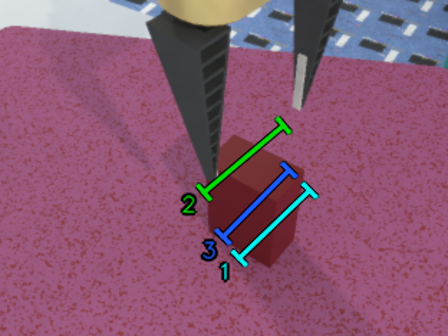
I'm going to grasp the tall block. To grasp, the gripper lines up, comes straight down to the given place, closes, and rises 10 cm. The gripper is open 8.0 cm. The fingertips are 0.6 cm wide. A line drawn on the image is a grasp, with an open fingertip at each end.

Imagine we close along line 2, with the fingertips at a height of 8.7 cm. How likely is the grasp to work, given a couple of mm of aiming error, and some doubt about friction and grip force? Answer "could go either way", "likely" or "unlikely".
unlikely
